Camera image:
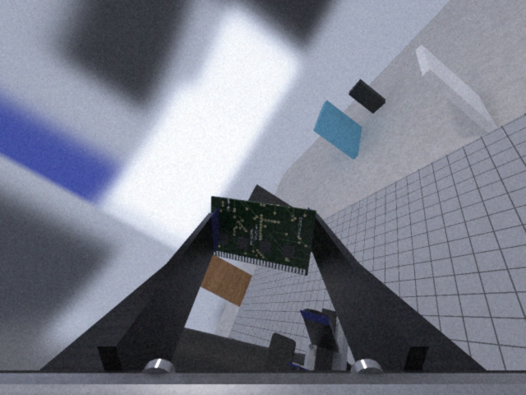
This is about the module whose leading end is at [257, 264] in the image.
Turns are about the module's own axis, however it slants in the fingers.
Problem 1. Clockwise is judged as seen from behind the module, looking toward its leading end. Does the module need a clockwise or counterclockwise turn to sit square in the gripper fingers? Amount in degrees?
counterclockwise, 16°

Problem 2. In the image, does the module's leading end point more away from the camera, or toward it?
away

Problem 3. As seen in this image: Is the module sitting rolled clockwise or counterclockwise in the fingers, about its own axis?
clockwise

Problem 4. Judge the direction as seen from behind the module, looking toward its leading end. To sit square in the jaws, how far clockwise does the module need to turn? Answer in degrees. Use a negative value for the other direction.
-16

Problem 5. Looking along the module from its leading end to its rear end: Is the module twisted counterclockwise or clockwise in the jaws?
counterclockwise
